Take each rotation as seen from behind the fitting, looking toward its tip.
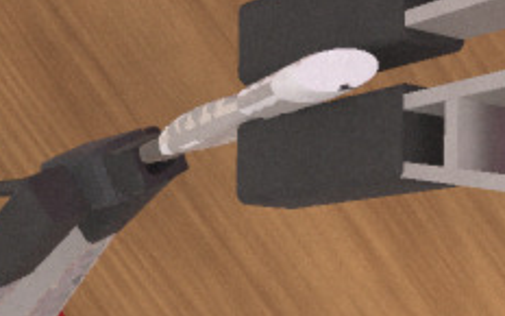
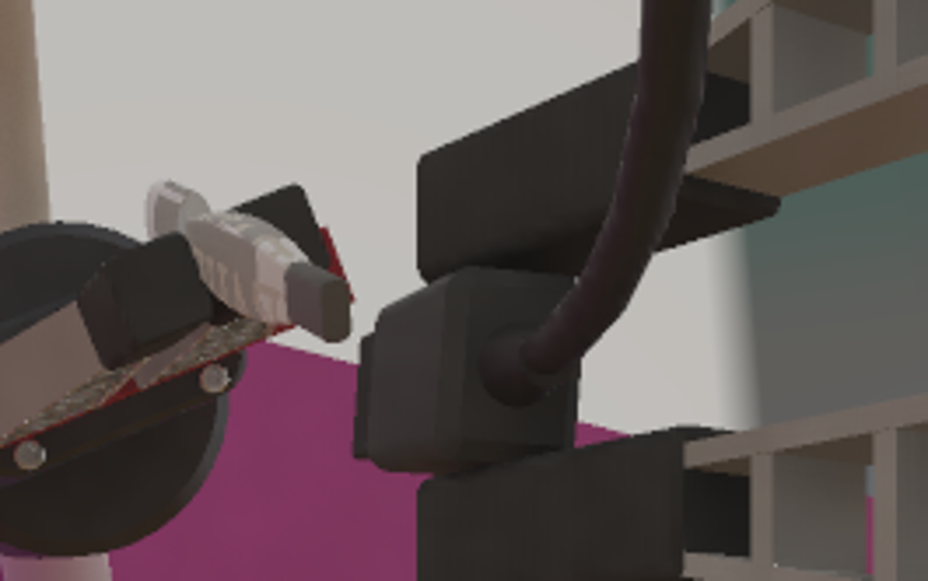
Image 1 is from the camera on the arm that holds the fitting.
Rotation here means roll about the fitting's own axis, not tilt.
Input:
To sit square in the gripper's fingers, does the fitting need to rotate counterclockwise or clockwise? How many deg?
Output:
Clockwise, 12°
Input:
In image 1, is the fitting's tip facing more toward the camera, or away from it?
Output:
Away
